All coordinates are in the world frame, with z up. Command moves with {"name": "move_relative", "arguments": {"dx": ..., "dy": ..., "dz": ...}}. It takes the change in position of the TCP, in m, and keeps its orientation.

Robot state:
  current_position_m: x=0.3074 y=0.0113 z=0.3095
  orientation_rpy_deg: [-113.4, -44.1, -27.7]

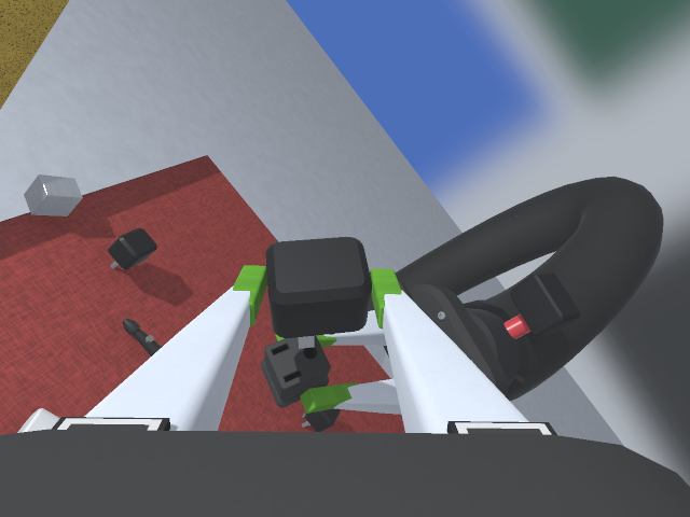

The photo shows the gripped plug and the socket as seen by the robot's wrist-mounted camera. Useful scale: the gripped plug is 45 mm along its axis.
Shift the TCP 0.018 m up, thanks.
{"name": "move_relative", "arguments": {"dx": 0.0000, "dy": 0.0000, "dz": 0.0180}}
